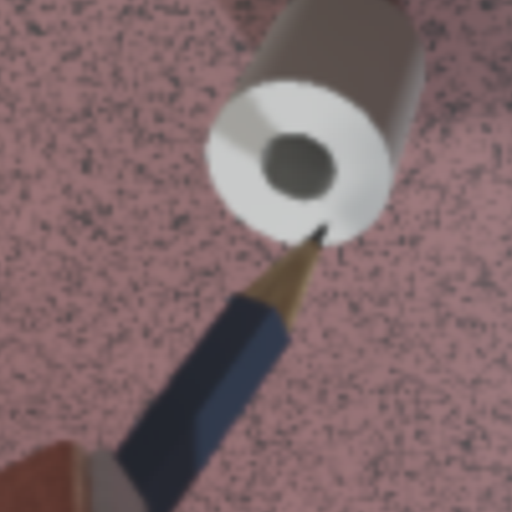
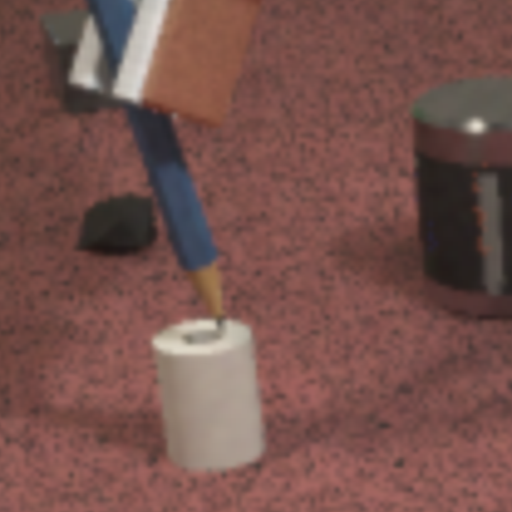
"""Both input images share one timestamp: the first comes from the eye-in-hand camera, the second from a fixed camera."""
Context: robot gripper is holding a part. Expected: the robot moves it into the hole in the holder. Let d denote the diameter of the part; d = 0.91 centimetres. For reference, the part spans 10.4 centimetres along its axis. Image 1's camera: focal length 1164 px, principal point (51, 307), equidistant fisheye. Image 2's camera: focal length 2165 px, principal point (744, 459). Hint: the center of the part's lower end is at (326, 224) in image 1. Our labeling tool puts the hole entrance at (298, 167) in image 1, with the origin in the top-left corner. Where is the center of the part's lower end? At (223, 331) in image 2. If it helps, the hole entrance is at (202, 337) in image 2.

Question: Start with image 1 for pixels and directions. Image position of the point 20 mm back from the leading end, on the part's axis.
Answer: (250, 333)

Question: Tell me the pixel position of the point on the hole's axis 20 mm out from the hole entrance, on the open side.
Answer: (253, 264)

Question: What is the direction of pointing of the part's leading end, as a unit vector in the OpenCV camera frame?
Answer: [0.56, -0.63, 0.54]

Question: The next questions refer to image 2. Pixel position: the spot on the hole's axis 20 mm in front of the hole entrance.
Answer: (192, 256)

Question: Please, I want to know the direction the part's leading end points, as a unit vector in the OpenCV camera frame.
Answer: [0.16, 0.82, 0.55]

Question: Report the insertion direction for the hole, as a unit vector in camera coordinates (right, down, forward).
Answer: [0.01, 0.91, 0.42]

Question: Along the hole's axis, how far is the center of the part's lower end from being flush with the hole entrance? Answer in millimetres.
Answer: 2.7 mm

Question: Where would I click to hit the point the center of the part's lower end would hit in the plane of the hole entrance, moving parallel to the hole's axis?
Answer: (224, 342)

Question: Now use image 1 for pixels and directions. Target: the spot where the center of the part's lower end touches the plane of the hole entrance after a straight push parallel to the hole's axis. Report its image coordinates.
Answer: (331, 212)

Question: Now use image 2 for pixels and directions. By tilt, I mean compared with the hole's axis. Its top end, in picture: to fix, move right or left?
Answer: right

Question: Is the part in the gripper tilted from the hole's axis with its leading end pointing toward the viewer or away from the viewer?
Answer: away

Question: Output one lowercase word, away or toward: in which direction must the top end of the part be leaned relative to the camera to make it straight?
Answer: away

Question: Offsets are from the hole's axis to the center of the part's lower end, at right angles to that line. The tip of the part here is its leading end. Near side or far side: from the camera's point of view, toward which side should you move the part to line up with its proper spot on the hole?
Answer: Far side

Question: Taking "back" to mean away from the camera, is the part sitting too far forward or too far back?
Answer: too far forward

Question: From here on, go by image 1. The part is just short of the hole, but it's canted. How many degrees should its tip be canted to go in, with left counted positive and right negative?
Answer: +9°

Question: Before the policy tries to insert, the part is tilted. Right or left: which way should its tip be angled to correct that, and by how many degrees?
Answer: Left, 9 degrees
